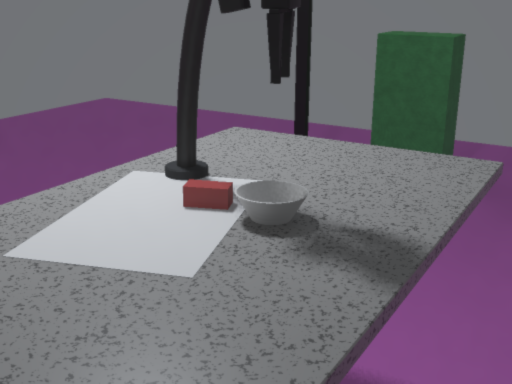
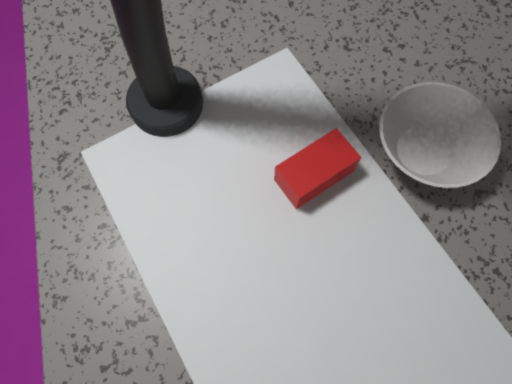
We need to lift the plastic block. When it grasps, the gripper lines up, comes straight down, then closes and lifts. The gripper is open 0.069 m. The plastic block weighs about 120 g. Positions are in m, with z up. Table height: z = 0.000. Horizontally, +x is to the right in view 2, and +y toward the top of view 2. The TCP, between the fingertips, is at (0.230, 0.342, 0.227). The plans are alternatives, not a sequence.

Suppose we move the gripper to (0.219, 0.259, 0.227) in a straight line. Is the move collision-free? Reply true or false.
true

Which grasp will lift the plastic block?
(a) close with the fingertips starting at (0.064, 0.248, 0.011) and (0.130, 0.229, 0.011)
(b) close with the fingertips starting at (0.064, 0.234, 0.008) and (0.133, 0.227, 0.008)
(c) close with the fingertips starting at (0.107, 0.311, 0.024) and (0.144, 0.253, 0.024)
(c)

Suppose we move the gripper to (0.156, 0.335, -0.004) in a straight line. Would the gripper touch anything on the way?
Yes.

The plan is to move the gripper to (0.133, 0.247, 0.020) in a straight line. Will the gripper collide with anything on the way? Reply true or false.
true

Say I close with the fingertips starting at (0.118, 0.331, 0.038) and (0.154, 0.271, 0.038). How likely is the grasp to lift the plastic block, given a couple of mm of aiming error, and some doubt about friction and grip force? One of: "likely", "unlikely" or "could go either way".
could go either way

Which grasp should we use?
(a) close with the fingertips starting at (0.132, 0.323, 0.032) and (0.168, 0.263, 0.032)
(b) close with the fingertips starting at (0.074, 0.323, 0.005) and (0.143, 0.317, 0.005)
(a)

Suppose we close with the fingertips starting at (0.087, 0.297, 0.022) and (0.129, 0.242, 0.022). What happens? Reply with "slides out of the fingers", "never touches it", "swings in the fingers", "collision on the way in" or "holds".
holds

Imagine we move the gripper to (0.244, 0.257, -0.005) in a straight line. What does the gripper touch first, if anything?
The bowl

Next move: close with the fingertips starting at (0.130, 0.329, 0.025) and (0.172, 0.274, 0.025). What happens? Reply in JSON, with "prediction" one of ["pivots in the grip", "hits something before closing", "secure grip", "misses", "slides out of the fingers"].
{"prediction": "secure grip"}
